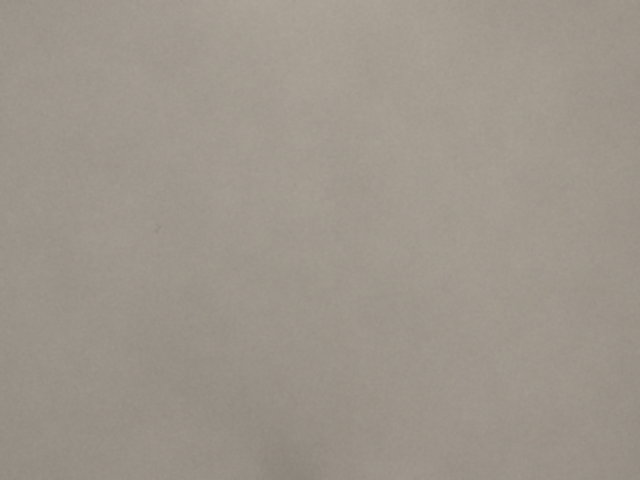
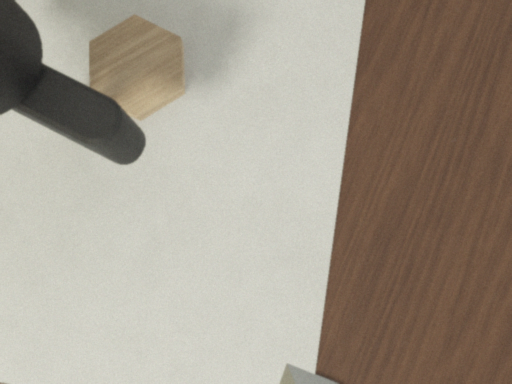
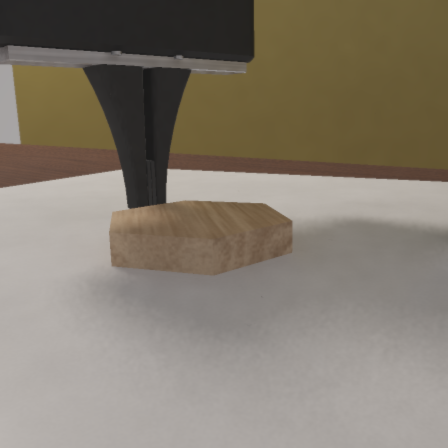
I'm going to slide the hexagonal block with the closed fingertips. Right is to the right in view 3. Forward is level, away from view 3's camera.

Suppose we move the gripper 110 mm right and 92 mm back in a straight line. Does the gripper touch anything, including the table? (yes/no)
yes
